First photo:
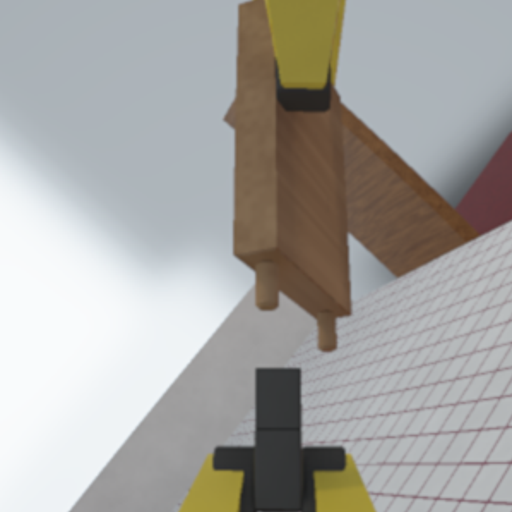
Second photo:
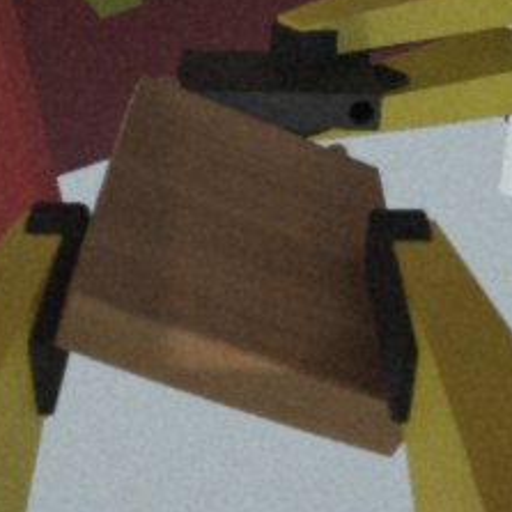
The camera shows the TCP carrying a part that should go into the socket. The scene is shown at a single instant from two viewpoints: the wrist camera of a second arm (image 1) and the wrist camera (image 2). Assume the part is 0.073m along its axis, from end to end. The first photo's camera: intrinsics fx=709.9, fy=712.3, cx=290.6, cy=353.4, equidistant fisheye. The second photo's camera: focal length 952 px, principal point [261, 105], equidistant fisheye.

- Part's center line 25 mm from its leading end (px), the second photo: [250, 186]
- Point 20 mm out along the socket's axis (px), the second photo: [279, 156]
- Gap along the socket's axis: 13 mm
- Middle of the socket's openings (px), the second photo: [277, 111]
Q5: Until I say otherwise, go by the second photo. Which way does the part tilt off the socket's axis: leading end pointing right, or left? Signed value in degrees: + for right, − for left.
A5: 1
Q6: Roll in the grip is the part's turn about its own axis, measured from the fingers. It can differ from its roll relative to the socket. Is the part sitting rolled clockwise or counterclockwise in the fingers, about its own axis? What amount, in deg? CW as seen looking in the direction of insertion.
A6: 22° clockwise
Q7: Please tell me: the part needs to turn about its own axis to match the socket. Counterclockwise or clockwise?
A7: Counterclockwise
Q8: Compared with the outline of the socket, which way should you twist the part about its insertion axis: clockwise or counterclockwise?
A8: Twist it counterclockwise.
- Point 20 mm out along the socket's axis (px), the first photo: [280, 293]
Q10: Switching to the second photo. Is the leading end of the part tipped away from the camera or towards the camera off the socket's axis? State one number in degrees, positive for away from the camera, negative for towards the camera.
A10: -1
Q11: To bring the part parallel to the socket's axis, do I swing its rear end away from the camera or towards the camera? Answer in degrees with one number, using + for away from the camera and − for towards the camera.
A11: -1
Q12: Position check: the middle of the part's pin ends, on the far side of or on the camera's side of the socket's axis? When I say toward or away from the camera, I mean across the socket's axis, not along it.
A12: Camera's side
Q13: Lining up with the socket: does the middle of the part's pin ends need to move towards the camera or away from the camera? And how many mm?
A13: 4 mm away
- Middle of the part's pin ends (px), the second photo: [253, 119]
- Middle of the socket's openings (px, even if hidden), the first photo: [280, 390]
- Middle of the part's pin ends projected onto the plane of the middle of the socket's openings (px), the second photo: [253, 91]
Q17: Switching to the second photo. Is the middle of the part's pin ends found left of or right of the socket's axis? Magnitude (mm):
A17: 5 mm left
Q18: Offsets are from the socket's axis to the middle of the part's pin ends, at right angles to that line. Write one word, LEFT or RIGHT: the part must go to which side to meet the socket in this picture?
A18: RIGHT
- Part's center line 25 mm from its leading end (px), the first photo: [298, 222]
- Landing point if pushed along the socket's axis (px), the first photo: [300, 395]
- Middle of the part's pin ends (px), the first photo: [300, 331]
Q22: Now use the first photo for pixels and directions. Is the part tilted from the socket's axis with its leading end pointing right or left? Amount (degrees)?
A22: 1° right
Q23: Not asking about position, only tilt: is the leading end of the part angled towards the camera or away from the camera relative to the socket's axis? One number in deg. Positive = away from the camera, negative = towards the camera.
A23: -1
